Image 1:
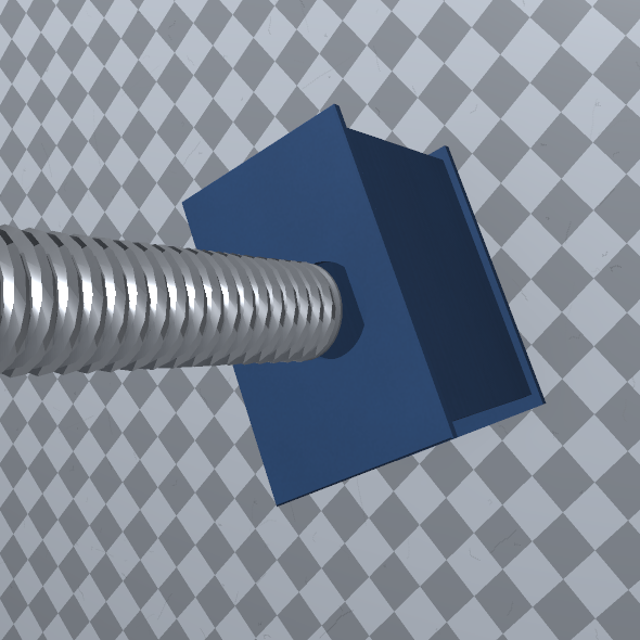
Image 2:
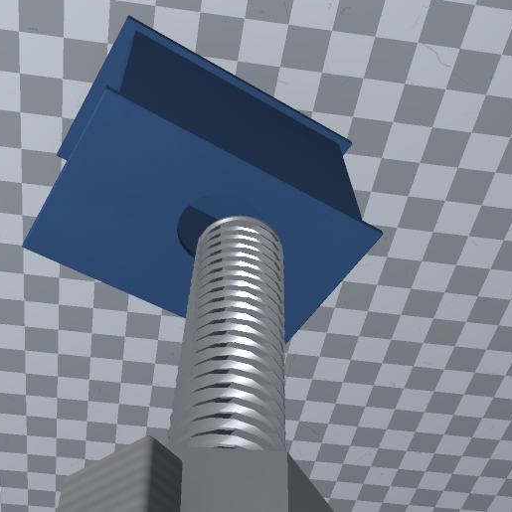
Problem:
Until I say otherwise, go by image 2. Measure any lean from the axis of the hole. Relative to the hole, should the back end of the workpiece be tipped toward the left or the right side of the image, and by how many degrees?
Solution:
Toward the right side, 4 degrees
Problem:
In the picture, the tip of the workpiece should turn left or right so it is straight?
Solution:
left
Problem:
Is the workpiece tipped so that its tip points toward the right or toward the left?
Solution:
Its tip points toward the right.
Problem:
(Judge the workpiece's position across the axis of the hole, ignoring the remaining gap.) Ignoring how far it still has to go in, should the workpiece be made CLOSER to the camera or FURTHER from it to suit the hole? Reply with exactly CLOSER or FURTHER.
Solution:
FURTHER
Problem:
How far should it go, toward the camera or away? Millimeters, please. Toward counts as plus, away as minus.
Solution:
-3.1 mm
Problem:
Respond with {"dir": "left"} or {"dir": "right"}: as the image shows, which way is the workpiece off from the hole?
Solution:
{"dir": "right"}
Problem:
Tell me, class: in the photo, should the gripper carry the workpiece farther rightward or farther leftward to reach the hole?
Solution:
It should carry it farther leftward.
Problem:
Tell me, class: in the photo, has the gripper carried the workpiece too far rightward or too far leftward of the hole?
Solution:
It has carried it too far rightward.
